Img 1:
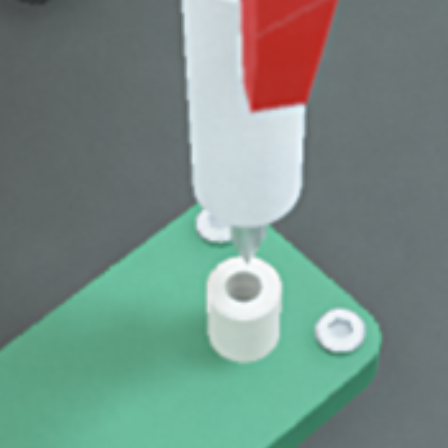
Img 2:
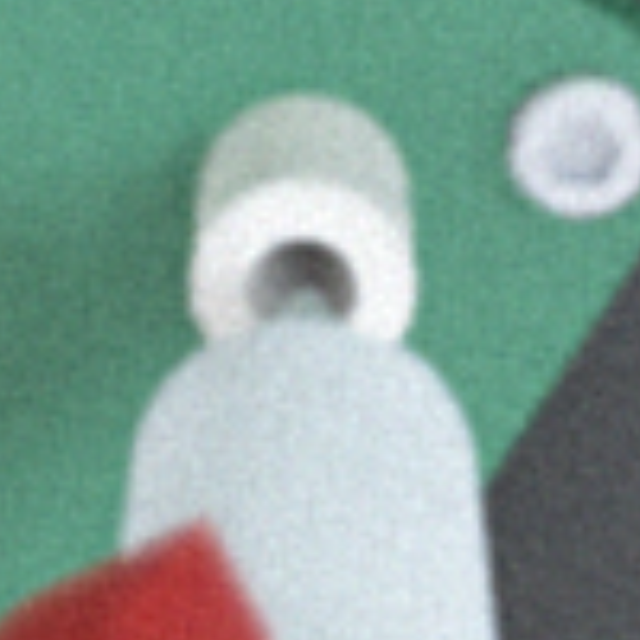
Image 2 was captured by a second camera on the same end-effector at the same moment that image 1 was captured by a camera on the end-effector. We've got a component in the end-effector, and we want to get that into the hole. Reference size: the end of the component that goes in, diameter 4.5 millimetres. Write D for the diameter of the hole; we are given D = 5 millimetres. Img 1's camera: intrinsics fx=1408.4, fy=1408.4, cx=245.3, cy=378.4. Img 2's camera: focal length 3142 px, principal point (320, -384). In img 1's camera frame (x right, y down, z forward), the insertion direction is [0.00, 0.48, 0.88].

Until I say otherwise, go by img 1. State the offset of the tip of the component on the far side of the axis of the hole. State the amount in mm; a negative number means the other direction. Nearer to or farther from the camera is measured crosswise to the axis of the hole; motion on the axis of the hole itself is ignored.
1.2
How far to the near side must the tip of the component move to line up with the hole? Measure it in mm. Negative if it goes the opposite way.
1.2
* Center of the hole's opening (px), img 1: (243, 286)
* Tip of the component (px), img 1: (247, 262)
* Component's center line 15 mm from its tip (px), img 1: (247, 191)
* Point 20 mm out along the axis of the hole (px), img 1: (242, 192)
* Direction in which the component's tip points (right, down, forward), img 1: [0.00, 0.48, 0.88]
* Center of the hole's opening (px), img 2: (302, 291)
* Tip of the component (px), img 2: (305, 296)
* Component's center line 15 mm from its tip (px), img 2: (303, 460)
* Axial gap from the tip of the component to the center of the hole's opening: 3.7 mm
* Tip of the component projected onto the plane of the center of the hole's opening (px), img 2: (305, 262)
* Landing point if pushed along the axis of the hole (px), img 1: (247, 278)
